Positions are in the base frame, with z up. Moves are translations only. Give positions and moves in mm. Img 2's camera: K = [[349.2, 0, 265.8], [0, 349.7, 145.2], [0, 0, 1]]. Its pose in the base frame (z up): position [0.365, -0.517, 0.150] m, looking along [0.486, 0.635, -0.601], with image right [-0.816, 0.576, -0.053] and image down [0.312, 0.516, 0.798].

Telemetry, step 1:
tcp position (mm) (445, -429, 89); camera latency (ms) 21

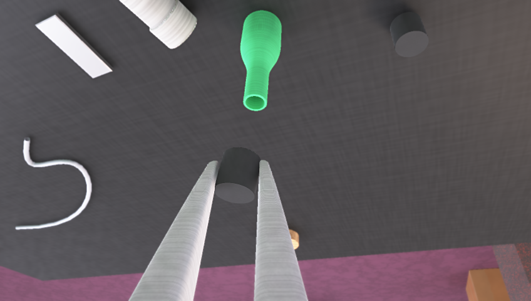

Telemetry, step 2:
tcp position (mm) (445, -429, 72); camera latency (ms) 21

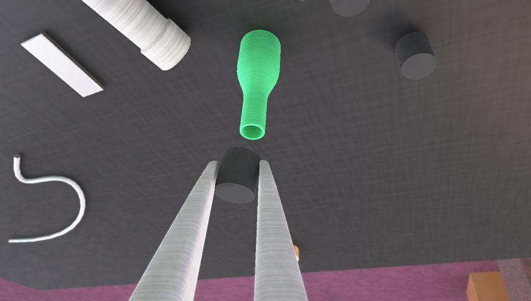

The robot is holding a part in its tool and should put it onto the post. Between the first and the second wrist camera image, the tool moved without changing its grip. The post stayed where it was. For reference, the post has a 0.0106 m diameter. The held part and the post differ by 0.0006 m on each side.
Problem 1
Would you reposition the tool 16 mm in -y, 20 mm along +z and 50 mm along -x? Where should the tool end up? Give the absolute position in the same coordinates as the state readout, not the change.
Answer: (395, -445, 92)

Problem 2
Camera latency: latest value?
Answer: 21 ms

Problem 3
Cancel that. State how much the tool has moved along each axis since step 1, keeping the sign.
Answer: (0, 0, -17)
